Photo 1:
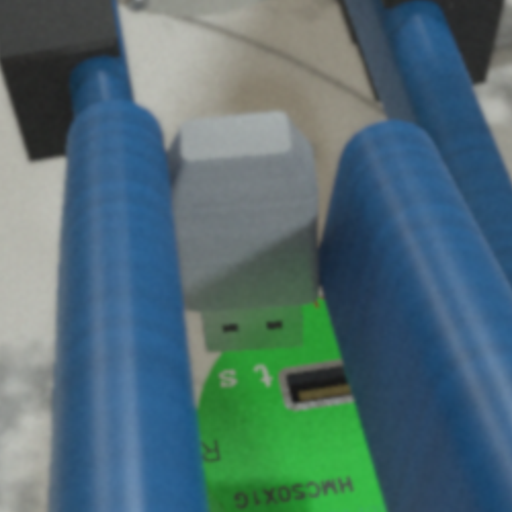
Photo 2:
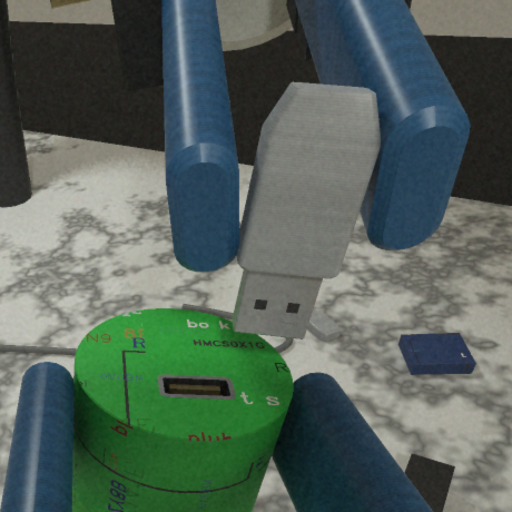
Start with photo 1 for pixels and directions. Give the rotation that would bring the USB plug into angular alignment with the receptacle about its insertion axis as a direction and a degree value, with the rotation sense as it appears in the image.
anticlockwise 7 deg

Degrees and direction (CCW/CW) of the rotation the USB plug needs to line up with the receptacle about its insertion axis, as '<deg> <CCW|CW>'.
7 CCW

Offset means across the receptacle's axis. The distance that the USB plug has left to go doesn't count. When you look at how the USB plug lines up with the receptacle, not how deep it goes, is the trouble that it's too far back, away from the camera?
No

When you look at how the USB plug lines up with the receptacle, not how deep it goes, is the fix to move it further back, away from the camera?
Yes

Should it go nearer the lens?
No

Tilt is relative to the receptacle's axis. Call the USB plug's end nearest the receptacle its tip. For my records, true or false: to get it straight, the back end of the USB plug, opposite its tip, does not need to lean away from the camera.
False

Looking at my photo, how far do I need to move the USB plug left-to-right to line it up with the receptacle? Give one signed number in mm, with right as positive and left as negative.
+10 mm

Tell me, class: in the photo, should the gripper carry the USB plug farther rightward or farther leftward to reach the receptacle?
It should carry it farther rightward.
